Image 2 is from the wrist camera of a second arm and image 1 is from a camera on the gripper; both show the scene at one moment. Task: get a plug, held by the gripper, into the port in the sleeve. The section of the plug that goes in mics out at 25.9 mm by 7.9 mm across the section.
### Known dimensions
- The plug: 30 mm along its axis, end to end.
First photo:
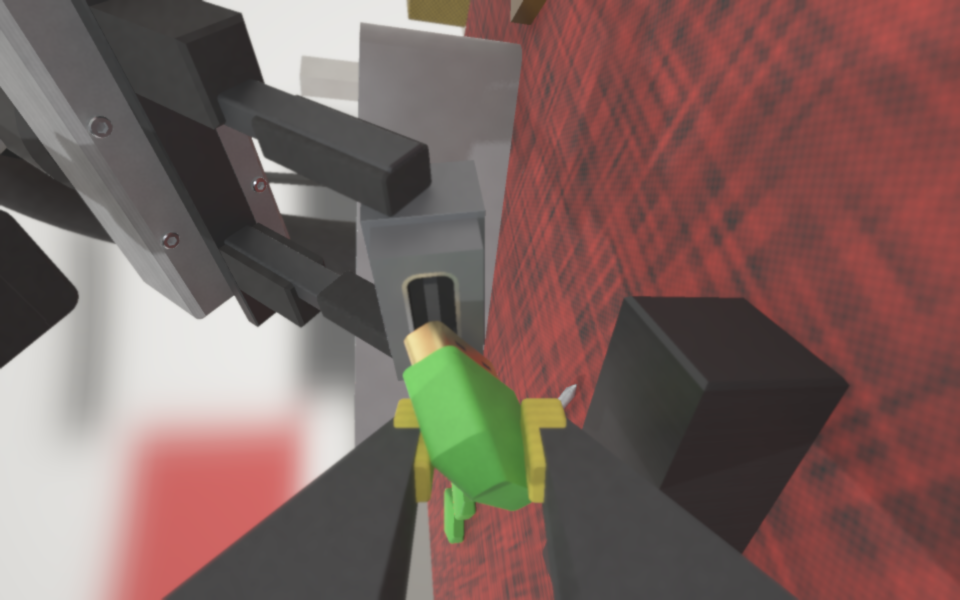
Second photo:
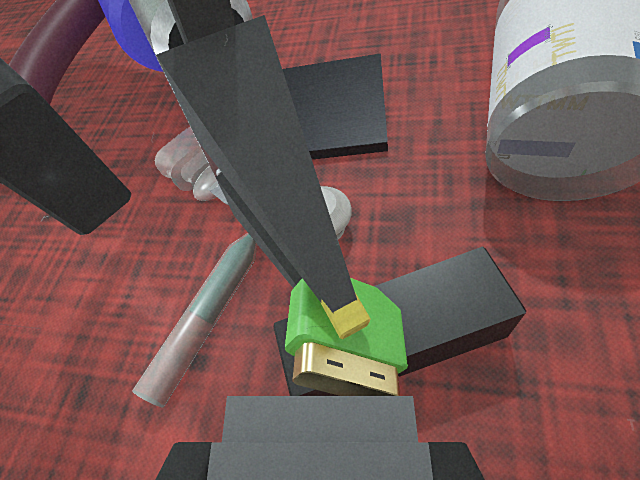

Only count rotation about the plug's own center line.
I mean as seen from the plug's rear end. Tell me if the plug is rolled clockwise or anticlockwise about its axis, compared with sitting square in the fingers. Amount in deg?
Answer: 27° anticlockwise
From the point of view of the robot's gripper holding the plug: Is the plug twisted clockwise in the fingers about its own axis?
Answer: no
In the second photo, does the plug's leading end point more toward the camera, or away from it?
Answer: toward
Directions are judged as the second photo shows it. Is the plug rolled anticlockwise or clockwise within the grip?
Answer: clockwise
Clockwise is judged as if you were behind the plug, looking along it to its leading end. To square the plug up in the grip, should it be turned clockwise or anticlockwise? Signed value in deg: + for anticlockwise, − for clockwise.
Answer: -27
